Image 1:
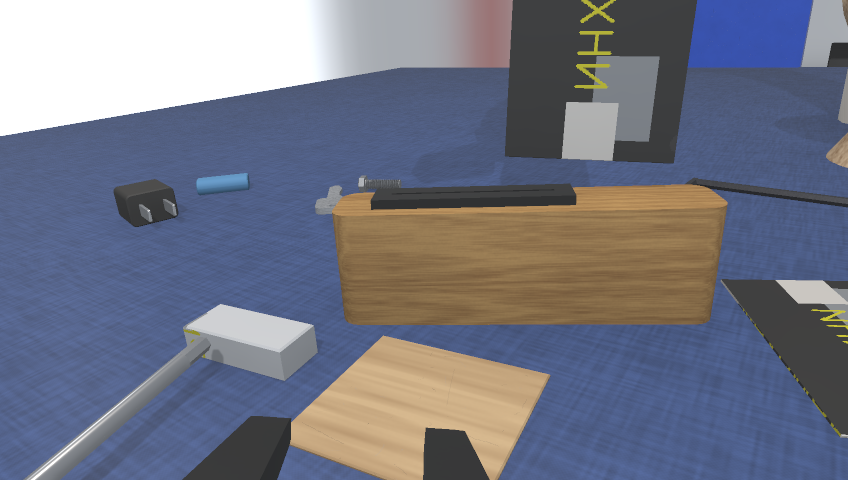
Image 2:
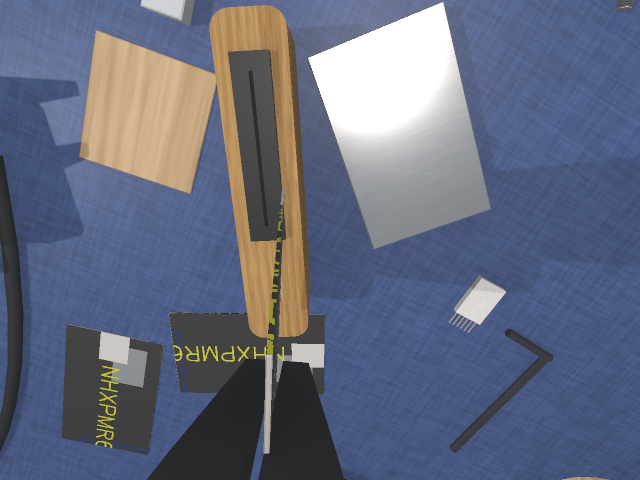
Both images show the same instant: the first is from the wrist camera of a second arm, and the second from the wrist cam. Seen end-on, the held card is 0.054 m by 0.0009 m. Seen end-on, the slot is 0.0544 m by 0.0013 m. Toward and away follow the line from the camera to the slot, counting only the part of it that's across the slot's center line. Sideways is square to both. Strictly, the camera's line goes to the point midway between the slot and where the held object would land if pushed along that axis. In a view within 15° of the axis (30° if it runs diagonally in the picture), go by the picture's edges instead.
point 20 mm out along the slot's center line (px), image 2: (248, 160)
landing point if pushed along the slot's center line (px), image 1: (585, 184)
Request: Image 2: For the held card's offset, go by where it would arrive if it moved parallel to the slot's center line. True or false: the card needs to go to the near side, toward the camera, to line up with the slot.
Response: True
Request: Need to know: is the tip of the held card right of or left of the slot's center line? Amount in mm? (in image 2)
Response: 24.6 mm right
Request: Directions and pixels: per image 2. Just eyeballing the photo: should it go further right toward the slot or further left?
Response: It should go further left.
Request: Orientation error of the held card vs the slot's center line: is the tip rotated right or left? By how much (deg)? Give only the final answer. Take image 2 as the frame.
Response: 5.1° left
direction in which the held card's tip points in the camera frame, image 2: [-0.07, -0.38, 0.92]
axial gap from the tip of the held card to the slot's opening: 8.4 mm
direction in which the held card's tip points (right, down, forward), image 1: [-0.01, 0.95, 0.31]
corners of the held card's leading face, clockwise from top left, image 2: (281, 192), (284, 193), (279, 318), (277, 318)
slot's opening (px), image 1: (471, 191)
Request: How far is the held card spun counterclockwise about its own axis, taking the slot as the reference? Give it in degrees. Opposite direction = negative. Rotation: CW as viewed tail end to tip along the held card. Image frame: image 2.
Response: -7.1
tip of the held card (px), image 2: (280, 259)
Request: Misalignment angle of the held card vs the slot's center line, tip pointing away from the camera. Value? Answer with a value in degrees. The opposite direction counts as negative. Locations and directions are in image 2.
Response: -0.6
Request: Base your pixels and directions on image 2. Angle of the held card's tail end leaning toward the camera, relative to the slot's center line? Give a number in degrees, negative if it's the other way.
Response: -0.6
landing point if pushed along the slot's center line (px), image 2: (282, 251)
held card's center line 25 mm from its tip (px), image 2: (278, 294)
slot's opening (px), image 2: (258, 153)
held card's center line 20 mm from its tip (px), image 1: (592, 97)
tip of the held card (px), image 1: (586, 159)
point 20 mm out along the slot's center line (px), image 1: (470, 132)
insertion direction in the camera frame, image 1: [0.05, 0.93, 0.37]
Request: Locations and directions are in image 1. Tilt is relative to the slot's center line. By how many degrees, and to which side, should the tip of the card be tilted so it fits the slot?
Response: 2.8° to the right
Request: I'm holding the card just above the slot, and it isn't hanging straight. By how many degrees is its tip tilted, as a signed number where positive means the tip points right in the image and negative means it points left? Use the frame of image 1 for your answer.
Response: -2.8°
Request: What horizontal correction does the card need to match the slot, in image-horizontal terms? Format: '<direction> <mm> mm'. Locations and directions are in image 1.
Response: left 37.5 mm
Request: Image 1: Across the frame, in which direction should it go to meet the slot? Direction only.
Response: left
